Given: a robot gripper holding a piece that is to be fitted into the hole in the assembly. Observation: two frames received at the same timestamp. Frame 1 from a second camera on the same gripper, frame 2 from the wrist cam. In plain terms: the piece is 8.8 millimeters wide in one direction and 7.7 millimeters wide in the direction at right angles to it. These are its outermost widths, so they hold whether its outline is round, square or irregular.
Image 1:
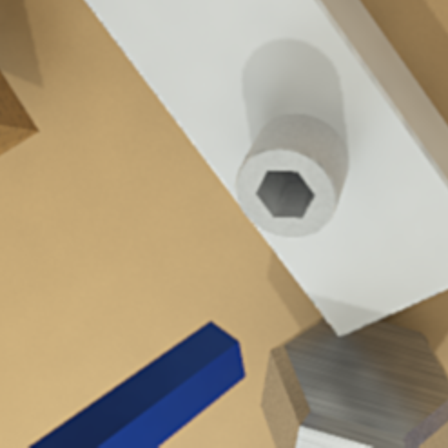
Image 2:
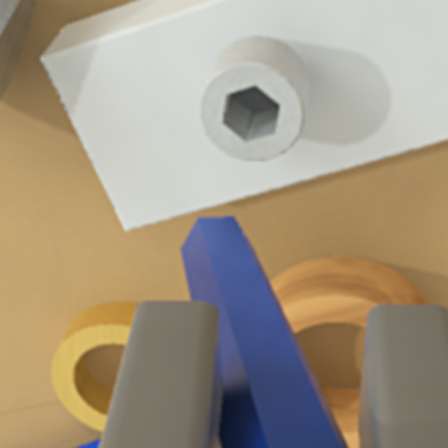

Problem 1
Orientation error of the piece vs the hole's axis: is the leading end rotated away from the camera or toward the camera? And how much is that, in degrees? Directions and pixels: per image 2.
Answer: Away, 20 degrees
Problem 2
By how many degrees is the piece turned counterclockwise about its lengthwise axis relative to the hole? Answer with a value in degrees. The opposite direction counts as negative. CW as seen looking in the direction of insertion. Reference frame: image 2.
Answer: -21
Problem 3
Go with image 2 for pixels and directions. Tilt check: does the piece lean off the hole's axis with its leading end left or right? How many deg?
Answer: Left, 8 degrees
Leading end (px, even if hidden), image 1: (219, 353)
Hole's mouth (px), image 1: (285, 194)
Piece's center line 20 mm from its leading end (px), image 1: (104, 439)
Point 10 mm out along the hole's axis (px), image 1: (269, 229)
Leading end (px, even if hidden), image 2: (216, 246)
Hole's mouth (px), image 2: (250, 114)
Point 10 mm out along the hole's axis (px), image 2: (242, 142)
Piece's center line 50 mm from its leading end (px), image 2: (267, 397)
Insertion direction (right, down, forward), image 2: [0.09, -0.53, 0.85]
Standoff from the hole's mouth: 37.9 mm
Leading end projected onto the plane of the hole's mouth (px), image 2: (253, 118)
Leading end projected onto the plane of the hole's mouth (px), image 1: (288, 191)
